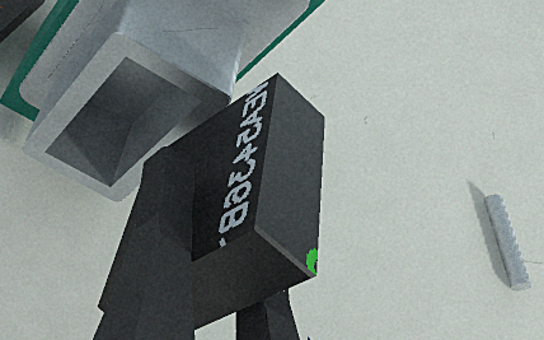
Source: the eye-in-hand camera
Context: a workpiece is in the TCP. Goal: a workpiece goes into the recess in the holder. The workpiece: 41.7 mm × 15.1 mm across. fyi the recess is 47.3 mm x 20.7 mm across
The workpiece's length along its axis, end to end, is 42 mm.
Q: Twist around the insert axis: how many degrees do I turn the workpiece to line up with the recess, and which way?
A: 10°, counterclockwise
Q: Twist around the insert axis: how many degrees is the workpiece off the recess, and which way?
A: 10°, clockwise
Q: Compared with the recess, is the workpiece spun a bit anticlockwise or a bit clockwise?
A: clockwise
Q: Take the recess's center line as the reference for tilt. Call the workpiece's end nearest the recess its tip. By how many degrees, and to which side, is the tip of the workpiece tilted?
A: 2° to the right
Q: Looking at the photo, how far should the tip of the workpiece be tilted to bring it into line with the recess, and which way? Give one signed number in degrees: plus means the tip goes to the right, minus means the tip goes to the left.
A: -2°
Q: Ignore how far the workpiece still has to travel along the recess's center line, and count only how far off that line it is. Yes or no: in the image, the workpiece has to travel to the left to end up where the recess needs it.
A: Yes
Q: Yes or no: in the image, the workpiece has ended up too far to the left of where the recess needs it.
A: No
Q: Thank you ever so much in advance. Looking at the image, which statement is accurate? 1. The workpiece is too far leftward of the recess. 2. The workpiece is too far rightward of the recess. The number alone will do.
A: 2
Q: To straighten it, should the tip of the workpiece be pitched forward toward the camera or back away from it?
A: The tip should be pitched forward toward the camera.
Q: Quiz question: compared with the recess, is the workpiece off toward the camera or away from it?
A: Toward it
